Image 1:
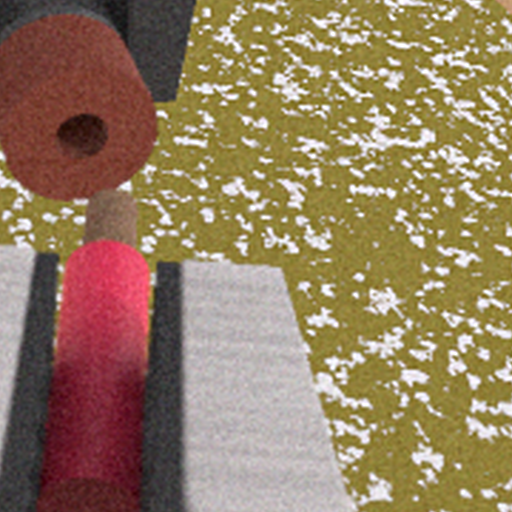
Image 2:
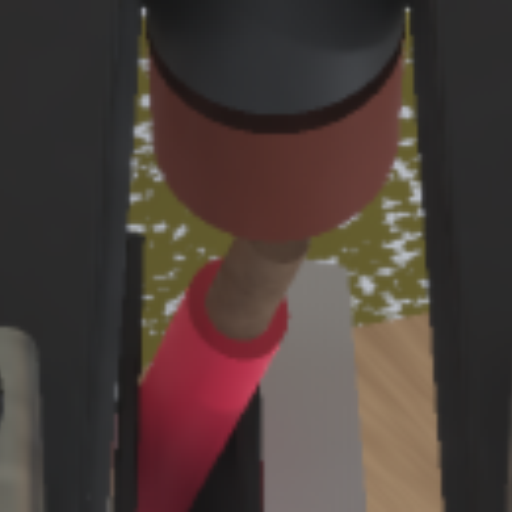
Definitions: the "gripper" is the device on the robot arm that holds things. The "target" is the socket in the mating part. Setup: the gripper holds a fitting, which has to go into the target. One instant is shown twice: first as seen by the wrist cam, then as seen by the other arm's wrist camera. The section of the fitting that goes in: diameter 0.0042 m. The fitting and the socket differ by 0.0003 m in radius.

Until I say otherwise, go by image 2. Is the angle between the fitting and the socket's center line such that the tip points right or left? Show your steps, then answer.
Tip at (277, 231)
30 mm back along its center line: (147, 480)
If it were straight, that would be at (277, 490)
The difference has a component of 129.3 px left
At about 14.79 px/mm, that's 129.3 / 14.79 = 8.7 mm
Its tail end leans asin(8.7 / 30) = 17° that way, so its tip points right
Answer: Right

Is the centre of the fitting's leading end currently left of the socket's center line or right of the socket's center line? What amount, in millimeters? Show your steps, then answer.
Tip at (277, 231), socket at (275, 125)
Gap along the axis ≈ 10.3 mm
Pushed straight in, it lands at (277, 124)
Its miss has a component of 2.2 px right
Scale that way ≈ 17.71 px/mm
Offset = 2.2 / 17.71 = 0.1 mm
Answer: 0.1 mm right

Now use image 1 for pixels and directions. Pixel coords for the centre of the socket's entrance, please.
(81, 136)

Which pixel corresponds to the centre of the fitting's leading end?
(112, 208)

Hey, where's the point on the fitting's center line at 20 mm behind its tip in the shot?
(98, 381)

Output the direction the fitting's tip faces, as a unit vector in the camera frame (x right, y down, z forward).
[0.06, -0.58, 0.81]

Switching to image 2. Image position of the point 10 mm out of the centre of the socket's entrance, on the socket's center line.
(275, 229)

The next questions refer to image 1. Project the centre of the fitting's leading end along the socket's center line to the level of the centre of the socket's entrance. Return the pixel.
(83, 137)
